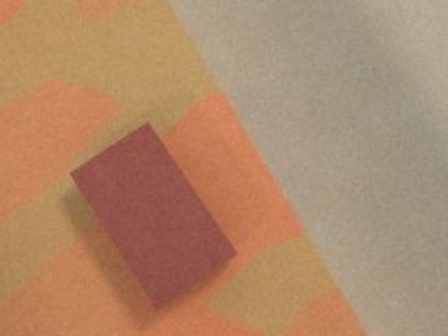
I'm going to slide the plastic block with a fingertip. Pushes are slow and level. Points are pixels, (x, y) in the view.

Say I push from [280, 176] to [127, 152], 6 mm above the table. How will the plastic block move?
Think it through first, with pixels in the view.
In the view, it goes mostly left.
The center of mass is at [154, 214].
The push's line passes above the center of mass.
Pushing left, above the center of mass, turns it counterclockwise.
Answer: It slides, and turns counterclockwise by about 30° (seen from above).
